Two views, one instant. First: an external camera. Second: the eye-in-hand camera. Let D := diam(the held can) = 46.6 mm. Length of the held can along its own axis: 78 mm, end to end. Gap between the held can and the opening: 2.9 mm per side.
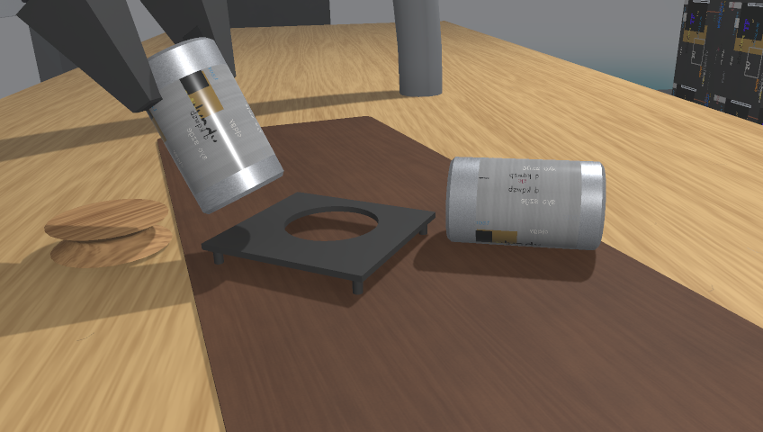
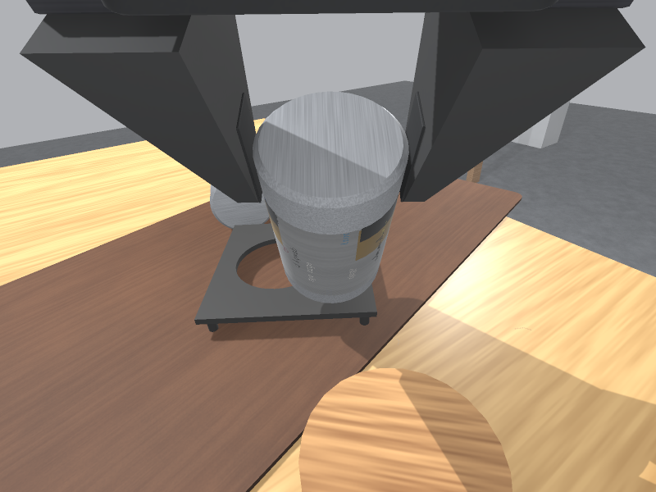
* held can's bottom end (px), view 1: (245, 194)
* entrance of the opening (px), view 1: (331, 222)
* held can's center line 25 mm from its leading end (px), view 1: (222, 152)
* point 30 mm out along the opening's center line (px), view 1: (328, 170)
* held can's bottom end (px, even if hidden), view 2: (331, 259)
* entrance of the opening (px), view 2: (280, 260)
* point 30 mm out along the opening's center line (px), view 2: (273, 216)
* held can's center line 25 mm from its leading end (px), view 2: (331, 232)
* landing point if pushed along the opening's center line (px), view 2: (332, 293)
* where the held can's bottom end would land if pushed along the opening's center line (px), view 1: (250, 233)

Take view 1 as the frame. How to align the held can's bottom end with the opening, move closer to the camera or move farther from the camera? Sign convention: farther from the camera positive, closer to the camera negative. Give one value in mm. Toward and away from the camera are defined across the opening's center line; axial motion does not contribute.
6.6

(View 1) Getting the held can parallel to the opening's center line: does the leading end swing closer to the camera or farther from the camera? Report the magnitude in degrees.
16.2° farther

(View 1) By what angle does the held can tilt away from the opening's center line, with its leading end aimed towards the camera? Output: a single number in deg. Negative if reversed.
16.2

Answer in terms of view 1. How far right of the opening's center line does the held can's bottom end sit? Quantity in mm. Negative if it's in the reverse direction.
-44.1

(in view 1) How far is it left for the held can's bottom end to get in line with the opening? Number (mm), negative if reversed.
-44.1

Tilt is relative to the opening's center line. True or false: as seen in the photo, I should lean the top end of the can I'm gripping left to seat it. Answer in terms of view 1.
False

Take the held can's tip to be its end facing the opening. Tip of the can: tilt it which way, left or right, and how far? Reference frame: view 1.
23.5° to the left

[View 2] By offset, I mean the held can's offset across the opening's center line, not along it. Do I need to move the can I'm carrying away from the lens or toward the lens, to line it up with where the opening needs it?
I need to move it away from the lens.

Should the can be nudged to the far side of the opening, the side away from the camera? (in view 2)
Yes
